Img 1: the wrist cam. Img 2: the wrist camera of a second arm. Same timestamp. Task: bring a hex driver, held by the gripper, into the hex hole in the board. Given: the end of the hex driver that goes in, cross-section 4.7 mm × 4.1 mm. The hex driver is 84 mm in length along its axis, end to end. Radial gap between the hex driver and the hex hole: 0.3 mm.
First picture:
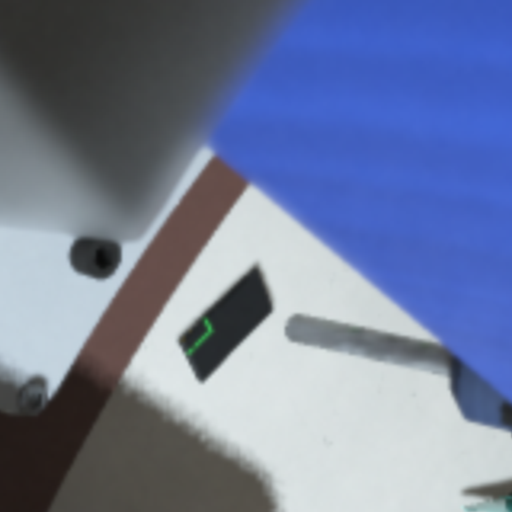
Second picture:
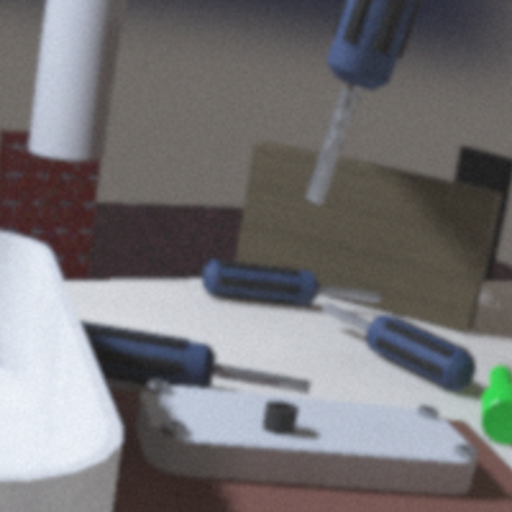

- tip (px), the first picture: [291, 327]
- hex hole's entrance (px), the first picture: [104, 257]
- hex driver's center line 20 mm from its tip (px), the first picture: [395, 349]
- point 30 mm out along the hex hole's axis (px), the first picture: [193, 283]
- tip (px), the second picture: [314, 200]
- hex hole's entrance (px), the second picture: [282, 406]
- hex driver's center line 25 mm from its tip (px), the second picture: [345, 109]
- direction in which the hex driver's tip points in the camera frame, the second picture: [-0.27, 0.84, 0.48]
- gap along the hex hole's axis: 56.7 mm
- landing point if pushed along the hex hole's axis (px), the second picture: [277, 407]
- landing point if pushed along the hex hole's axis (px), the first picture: [102, 268]
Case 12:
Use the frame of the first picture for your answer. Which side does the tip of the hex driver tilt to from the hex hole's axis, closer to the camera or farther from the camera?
closer
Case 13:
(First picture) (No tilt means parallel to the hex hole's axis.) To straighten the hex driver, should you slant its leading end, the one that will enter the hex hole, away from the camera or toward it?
away
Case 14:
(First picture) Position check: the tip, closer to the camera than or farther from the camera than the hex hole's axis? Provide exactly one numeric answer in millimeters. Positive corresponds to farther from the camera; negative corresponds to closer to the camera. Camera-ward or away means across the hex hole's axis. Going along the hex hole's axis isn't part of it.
+0.5
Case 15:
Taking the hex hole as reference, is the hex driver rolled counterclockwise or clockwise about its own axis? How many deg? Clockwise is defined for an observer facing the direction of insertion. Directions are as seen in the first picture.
Unclear from this view: somewhere between 35 deg clockwise and 7 deg counterclockwise. A closer look or another angle would help.
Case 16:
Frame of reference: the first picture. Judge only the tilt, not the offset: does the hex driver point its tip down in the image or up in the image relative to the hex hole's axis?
down
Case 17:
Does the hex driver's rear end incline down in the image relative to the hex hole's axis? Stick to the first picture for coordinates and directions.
no
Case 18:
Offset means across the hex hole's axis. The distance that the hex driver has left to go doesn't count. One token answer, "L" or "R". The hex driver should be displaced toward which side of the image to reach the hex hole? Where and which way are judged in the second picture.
R
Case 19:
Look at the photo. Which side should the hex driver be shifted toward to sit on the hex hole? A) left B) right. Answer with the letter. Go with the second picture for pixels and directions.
B
